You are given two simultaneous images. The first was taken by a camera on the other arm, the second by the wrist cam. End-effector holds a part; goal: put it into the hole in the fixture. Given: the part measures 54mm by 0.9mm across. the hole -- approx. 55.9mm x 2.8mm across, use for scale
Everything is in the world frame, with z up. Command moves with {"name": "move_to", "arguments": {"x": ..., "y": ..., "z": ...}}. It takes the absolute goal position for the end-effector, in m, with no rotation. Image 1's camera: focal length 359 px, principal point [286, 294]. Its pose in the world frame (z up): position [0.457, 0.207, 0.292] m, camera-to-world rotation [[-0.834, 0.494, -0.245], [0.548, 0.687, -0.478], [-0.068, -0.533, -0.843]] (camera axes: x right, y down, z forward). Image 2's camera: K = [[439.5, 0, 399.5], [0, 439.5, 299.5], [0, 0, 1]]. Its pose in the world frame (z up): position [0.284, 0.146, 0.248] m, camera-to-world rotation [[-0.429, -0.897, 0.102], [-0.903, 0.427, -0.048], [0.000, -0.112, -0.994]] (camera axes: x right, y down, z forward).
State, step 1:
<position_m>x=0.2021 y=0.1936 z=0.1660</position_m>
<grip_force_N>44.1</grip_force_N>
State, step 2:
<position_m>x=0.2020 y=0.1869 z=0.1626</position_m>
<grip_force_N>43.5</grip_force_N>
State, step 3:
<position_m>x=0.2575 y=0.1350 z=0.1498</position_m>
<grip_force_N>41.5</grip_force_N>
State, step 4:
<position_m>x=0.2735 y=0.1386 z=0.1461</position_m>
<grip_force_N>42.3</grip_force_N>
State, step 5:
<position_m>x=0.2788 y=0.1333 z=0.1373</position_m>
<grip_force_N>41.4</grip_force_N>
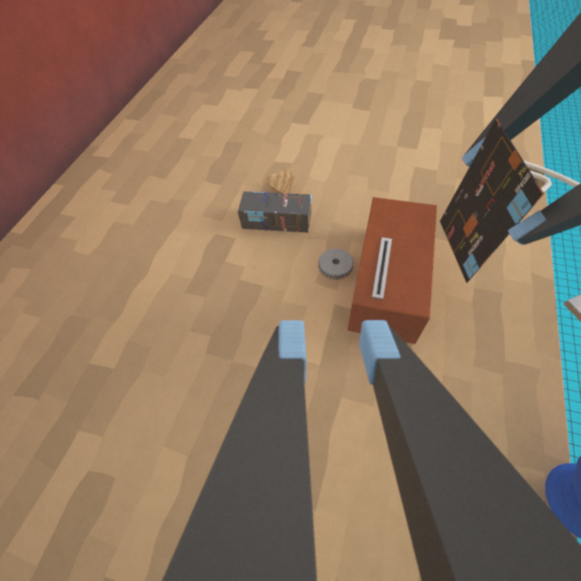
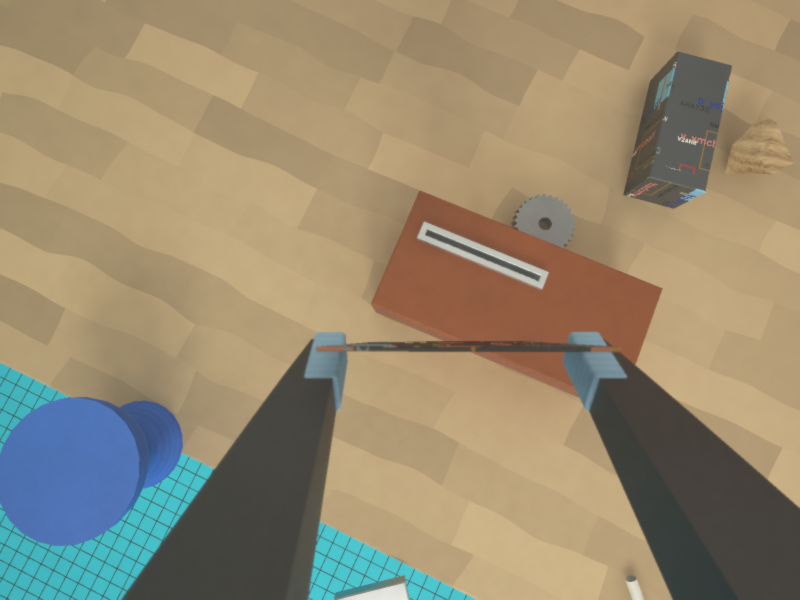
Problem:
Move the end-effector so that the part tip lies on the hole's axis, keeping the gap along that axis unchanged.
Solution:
{"name": "move_to", "arguments": {"x": 0.3072, "y": 0.0989, "z": 0.1373}}
